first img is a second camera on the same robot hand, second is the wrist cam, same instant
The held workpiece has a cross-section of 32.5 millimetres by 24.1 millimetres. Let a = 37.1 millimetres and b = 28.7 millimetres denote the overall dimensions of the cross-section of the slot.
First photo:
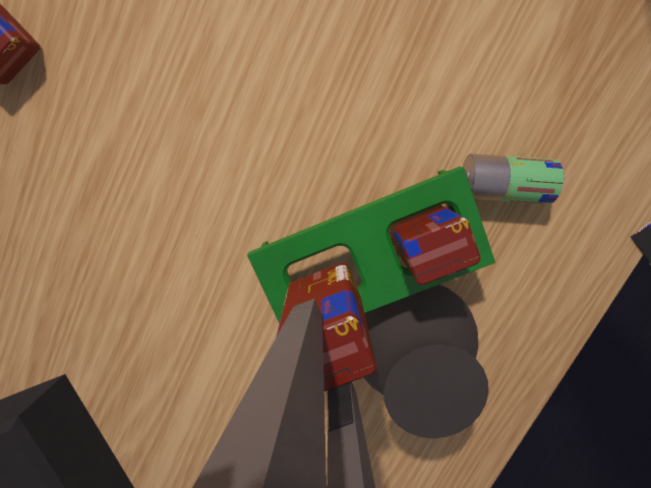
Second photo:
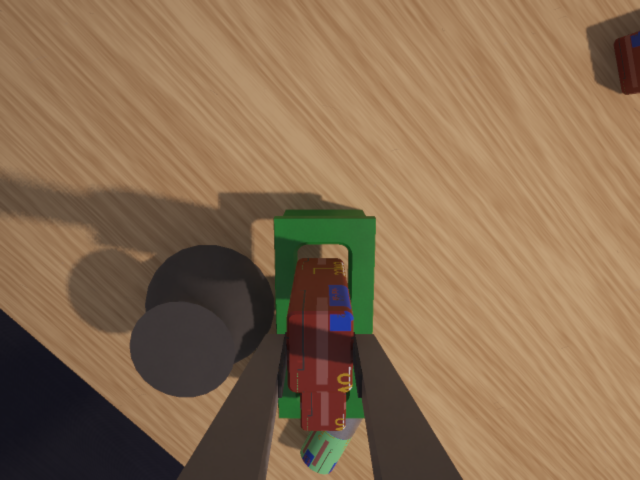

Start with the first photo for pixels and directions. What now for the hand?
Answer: It's lined up and straight, so guide it straight in.
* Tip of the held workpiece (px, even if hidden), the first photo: (324, 292)
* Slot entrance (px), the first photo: (324, 279)
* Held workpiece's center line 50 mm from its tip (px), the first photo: (325, 335)
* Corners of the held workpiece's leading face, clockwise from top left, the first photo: (288, 284), (344, 262), (360, 301), (305, 322)
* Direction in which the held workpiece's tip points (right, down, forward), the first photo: [0.00, -0.23, 0.97]
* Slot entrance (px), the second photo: (322, 277)
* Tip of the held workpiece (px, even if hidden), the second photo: (320, 287)
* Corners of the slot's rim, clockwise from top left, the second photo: (296, 245), (349, 245), (348, 308), (297, 308)
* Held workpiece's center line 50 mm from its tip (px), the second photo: (320, 329)
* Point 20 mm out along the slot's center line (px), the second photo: (323, 290)
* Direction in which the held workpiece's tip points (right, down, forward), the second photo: [0.00, -0.23, 0.97]
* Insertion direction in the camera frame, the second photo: [0.00, -0.23, 0.97]
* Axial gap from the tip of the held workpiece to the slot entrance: 17 mm
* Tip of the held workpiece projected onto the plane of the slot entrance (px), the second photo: (320, 277)
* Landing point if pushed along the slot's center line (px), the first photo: (324, 282)

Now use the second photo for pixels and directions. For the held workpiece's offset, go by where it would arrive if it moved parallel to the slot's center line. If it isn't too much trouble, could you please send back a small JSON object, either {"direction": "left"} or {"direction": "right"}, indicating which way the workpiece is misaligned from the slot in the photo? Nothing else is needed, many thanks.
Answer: {"direction": "left"}

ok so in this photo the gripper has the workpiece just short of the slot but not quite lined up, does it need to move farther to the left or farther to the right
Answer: farther to the right
